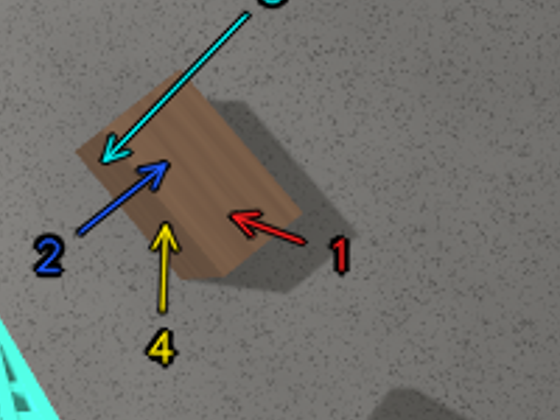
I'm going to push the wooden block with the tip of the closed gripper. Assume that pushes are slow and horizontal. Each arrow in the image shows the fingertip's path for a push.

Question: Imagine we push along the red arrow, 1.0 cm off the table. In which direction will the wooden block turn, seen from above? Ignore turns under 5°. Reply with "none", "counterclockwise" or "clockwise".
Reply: none
